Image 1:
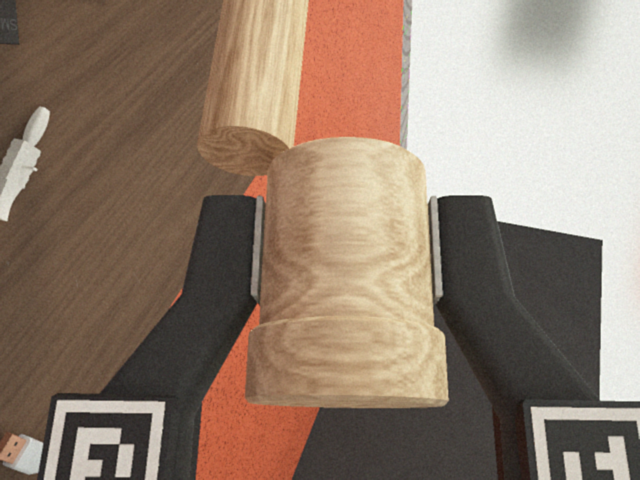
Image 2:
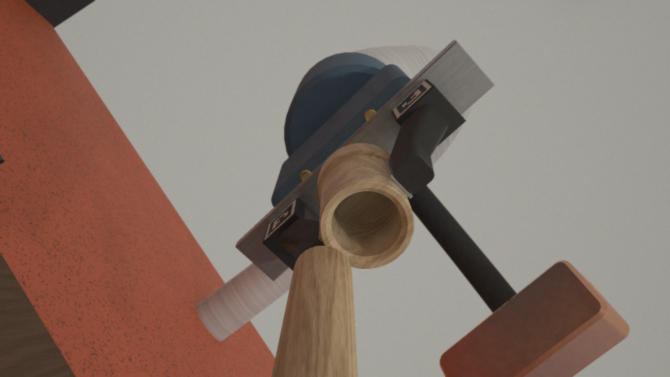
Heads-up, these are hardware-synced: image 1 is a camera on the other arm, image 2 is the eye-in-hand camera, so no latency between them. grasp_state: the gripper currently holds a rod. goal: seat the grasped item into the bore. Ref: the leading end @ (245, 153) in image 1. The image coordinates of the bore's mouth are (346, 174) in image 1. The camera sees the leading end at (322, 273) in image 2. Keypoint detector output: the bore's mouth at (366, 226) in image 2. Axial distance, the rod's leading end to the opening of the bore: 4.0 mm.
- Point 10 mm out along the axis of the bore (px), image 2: (368, 241)
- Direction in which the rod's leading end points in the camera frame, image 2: [0.02, -0.25, 0.97]
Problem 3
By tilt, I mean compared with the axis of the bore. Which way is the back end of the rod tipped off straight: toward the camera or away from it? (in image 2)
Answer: The back end is tipped toward the camera.
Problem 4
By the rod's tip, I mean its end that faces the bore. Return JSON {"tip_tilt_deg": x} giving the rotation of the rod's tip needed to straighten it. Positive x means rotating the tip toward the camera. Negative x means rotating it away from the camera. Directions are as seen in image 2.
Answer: {"tip_tilt_deg": 4}
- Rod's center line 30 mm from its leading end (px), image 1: (263, 21)
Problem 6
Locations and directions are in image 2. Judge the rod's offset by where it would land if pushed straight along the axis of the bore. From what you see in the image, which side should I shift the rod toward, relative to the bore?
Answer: The right
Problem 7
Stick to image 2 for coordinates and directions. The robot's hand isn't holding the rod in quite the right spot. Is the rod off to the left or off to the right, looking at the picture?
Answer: It's off to the left.
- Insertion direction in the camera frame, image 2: [0.01, -0.32, 0.95]
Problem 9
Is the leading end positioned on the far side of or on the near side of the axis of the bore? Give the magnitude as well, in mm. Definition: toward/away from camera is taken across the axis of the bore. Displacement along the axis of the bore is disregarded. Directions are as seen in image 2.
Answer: Far side, 12.0 mm
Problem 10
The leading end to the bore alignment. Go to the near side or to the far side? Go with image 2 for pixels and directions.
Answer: Near side
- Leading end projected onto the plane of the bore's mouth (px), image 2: (322, 266)
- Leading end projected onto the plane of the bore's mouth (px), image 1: (243, 174)
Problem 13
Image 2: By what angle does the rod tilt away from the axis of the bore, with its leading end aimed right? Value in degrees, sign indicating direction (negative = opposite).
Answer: 0
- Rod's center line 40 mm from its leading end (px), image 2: (317, 347)
